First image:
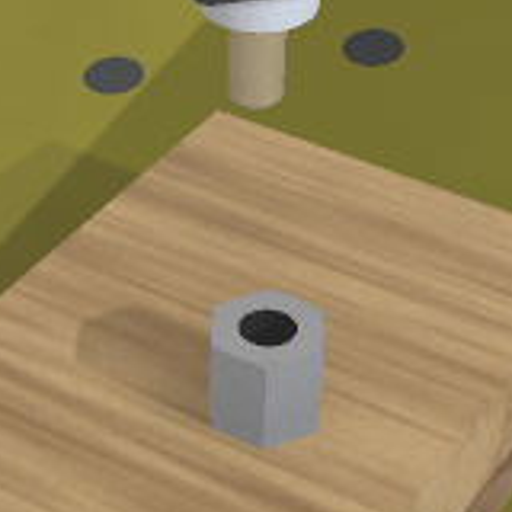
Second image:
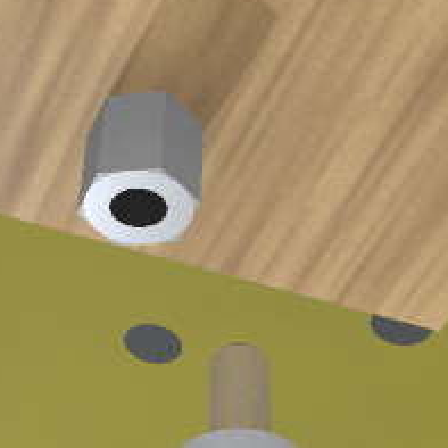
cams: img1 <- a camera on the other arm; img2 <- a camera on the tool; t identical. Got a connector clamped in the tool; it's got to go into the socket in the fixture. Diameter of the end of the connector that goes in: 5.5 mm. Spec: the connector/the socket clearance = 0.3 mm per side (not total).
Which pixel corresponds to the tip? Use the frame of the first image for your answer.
(255, 99)
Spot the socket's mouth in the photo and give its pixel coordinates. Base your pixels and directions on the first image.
(267, 328)
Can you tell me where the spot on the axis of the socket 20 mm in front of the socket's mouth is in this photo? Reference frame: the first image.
(275, 166)
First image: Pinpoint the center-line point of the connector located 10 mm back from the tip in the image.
(258, 11)
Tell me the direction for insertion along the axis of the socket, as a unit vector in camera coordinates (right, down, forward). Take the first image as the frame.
[0.01, 0.75, 0.66]
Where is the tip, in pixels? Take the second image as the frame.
(239, 355)
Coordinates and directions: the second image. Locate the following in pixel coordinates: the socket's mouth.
(138, 207)
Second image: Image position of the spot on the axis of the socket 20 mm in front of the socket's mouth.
(124, 376)
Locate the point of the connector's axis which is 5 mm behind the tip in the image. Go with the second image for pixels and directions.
(239, 405)
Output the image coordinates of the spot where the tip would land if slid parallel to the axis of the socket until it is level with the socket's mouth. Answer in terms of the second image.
(241, 184)
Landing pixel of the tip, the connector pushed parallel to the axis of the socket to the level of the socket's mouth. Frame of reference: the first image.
(249, 261)
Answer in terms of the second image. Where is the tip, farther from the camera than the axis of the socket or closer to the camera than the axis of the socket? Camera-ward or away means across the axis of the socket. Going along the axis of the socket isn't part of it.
closer
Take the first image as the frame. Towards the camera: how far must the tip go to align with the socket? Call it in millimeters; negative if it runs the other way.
11.2
